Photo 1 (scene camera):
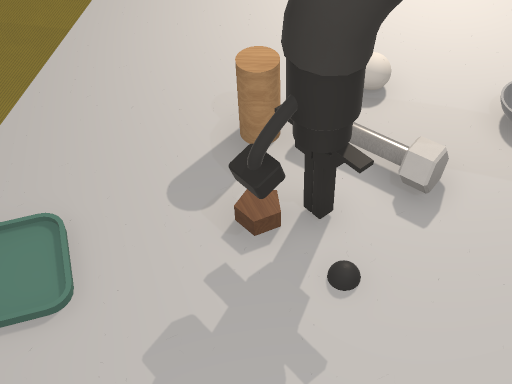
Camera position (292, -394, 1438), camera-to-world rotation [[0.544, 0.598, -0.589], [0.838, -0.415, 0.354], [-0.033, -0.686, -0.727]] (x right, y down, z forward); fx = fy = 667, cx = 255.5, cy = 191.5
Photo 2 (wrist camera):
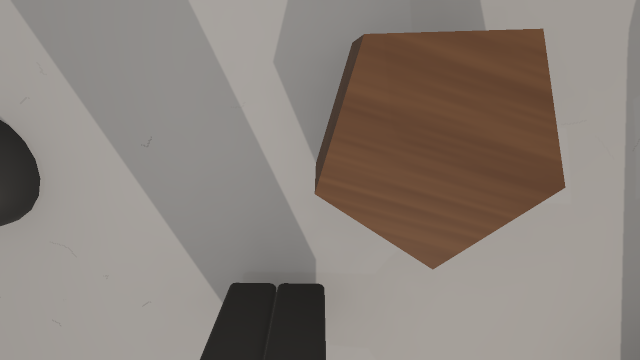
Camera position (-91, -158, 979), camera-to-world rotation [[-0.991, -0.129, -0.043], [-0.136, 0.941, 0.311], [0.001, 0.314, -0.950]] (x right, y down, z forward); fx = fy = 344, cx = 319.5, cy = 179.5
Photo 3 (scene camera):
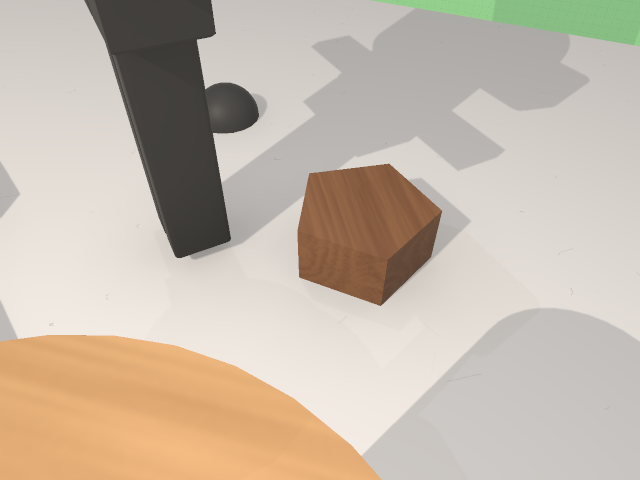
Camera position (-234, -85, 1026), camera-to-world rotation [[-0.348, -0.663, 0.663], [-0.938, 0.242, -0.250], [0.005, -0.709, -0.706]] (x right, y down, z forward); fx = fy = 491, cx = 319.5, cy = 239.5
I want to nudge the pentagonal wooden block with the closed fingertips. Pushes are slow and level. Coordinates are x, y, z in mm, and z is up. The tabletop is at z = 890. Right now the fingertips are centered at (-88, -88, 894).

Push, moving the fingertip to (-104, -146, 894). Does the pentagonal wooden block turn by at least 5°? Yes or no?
Yes

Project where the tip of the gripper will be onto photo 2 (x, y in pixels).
(364, 123)

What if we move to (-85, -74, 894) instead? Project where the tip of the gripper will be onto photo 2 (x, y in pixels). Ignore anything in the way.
(261, 345)

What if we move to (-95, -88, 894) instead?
(301, 312)
